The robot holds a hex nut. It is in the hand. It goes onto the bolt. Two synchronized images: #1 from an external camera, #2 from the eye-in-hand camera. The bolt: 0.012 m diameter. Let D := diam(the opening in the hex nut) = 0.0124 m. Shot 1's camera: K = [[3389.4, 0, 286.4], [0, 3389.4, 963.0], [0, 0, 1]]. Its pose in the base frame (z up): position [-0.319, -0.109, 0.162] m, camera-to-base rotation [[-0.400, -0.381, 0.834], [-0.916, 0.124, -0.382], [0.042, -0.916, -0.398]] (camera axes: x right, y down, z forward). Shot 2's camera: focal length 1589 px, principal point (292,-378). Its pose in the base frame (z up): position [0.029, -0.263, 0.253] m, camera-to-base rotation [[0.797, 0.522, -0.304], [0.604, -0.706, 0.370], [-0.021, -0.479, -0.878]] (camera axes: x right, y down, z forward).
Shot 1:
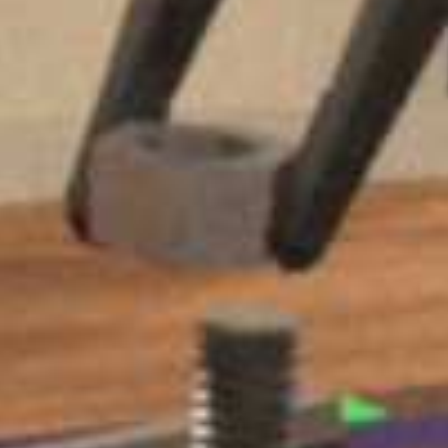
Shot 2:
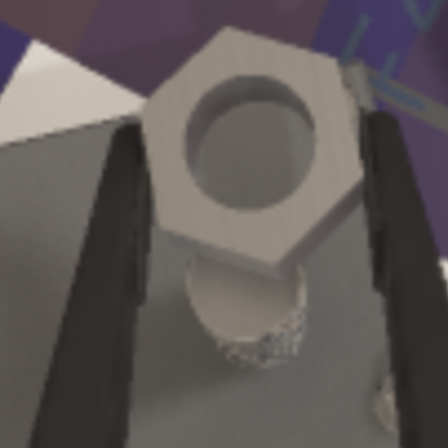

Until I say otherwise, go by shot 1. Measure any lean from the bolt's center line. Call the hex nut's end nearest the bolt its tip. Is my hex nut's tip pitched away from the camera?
Yes.
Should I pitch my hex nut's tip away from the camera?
No.
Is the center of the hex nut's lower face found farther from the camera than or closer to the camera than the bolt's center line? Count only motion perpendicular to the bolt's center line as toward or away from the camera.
closer
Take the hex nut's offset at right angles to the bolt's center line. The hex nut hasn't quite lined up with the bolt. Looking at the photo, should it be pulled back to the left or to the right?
It should be pulled back to the right.
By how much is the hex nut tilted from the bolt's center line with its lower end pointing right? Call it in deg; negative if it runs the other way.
-1
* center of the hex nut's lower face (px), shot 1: (193,242)
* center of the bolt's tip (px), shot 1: (249,315)
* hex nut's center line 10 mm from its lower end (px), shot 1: (198,146)
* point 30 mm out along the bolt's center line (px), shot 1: (260,27)
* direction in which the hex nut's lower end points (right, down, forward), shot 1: [-0.07, 0.89, 0.45]
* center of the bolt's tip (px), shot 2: (244,278)
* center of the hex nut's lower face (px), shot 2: (259,164)
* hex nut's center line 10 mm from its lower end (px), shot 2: (249,141)
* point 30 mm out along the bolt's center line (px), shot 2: (227,237)
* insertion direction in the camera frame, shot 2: [0.02, 0.48, 0.88]
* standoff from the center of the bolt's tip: 9.0 mm
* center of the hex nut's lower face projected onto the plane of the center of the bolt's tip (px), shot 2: (262,180)
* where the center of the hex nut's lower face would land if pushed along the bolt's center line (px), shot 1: (190,328)
